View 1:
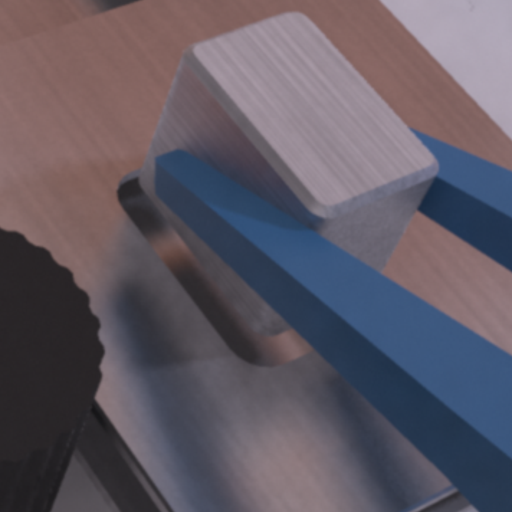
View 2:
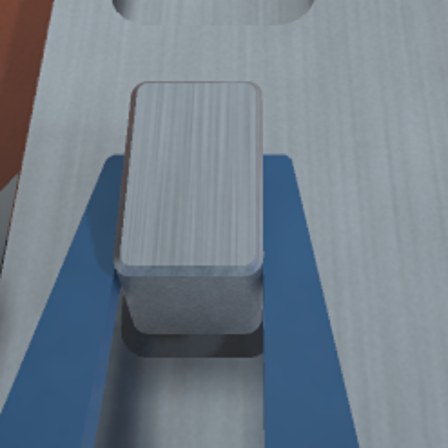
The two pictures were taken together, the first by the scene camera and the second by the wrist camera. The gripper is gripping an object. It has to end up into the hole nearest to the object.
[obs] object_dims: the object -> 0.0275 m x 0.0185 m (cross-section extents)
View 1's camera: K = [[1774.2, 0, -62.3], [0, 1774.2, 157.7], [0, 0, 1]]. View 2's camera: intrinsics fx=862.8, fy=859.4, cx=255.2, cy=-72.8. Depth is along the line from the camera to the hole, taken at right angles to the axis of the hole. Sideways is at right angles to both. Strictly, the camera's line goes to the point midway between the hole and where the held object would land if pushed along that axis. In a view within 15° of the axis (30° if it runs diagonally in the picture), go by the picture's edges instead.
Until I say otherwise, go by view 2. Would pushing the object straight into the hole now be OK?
Yes. It's lined up and straight, so guide it straight in.
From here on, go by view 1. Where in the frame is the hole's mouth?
(249, 245)
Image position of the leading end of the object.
(252, 235)
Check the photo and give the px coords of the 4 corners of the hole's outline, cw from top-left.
(102, 182), (246, 128), (400, 311), (252, 378)
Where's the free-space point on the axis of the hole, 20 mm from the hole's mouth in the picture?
(296, 140)
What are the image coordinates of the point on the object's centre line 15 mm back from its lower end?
(287, 157)
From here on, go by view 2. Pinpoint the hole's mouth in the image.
(202, 245)
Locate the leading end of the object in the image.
(201, 240)
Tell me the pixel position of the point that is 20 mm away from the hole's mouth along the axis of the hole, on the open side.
(195, 189)
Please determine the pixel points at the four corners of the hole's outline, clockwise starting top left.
(137, 150), (276, 150), (279, 358), (116, 358)
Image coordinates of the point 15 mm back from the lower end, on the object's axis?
(196, 197)
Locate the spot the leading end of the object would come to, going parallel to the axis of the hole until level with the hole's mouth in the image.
(201, 245)
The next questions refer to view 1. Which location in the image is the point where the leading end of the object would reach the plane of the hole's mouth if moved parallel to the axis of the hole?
(247, 245)
